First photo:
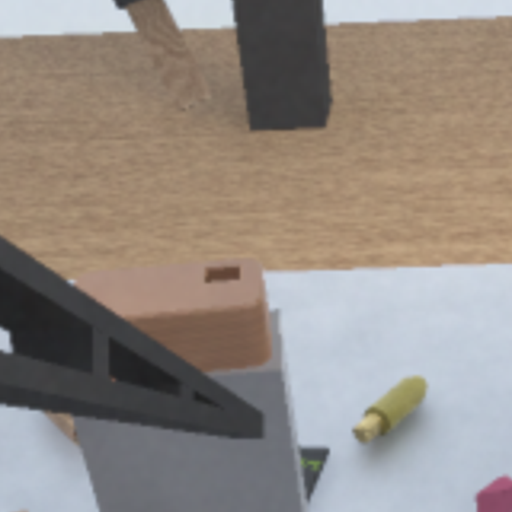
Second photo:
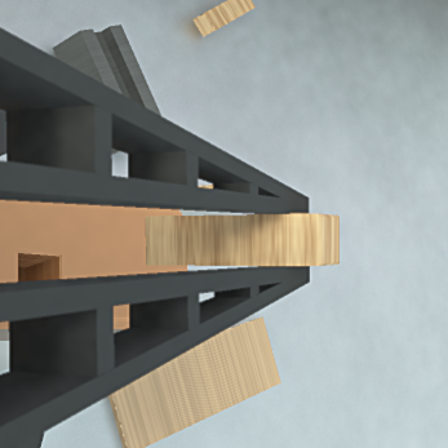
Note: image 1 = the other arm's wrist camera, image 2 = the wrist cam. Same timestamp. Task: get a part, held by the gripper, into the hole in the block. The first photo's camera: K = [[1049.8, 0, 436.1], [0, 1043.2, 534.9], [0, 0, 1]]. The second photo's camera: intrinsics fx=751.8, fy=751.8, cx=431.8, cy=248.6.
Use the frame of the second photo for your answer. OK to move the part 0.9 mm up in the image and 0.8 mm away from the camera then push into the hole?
Not yet. Tilt the part's back end 15° up in the image and 16° toward the camera, pivoting on its tip. Turn it 8° clockwise, as seen from its back end. Then make that move, and slide it straight in.
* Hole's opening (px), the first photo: (222, 273)
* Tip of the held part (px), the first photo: (195, 103)
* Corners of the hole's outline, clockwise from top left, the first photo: (205, 268), (240, 265), (239, 279), (204, 282)
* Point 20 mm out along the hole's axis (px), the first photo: (212, 211)
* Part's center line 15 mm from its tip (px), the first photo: (168, 50)
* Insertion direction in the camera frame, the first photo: [0.04, 0.79, 0.61]
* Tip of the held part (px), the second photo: (159, 240)
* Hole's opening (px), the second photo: (40, 274)
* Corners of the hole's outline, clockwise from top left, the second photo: (19, 252), (60, 255), (60, 295), (19, 294)
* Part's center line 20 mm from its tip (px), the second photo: (239, 240)
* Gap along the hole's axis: 51.3 mm
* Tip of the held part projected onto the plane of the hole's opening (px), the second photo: (38, 278)
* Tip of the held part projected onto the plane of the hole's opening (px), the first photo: (224, 271)
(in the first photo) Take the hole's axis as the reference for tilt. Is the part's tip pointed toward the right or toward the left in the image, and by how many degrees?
Toward the right, 19°
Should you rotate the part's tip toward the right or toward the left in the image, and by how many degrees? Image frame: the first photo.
Toward the left, 19°
